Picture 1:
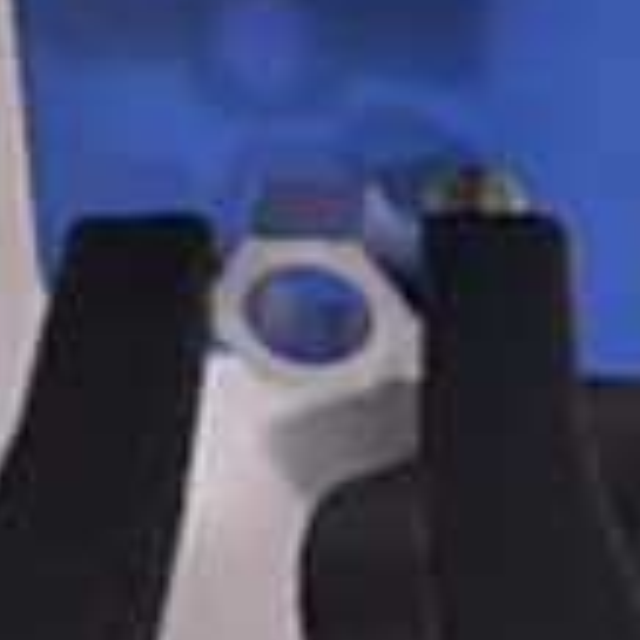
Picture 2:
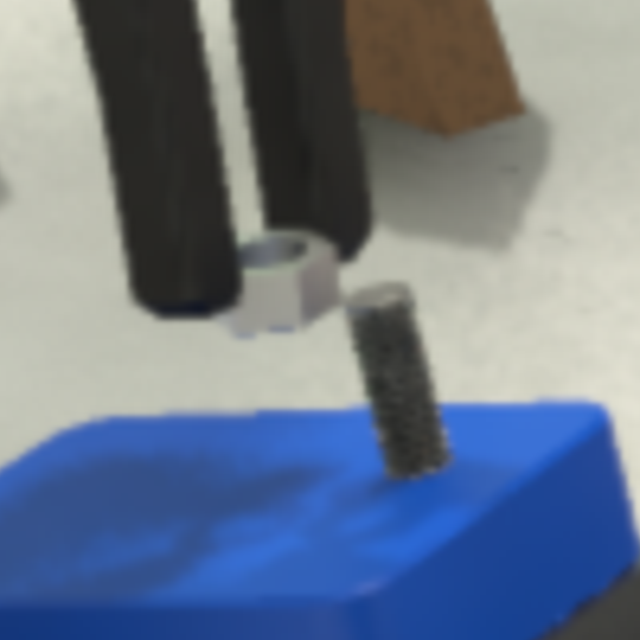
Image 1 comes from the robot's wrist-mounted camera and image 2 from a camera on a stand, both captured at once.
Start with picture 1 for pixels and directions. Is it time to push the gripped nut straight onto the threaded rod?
Not yet. Tilt the gripped nut's back end 2 degrees left and 9 degrees towards the camera, pivoting on its leading end. Shift the gripped nut 7 mm right and 4 mm away from the camera. Then push it straight on.
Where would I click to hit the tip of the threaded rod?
[439, 345]
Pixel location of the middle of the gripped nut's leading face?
[324, 250]
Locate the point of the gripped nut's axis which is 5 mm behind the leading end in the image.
[308, 314]
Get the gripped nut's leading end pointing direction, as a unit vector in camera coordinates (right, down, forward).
[0.13, -0.53, 0.84]
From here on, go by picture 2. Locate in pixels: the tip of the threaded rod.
[375, 293]
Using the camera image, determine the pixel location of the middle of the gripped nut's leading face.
[274, 312]
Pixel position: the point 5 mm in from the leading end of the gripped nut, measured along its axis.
[266, 254]
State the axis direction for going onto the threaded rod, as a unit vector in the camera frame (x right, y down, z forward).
[0.26, 0.90, 0.35]
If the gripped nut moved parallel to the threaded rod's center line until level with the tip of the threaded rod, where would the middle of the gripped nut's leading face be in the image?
[277, 322]
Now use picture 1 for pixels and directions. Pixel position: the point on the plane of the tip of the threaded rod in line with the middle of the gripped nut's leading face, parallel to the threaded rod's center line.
[327, 242]
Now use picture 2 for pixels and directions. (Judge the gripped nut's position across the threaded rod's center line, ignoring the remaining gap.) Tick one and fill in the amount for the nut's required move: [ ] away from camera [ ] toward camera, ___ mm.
Away from camera, 1 mm
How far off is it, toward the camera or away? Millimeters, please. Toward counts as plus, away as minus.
+1 mm
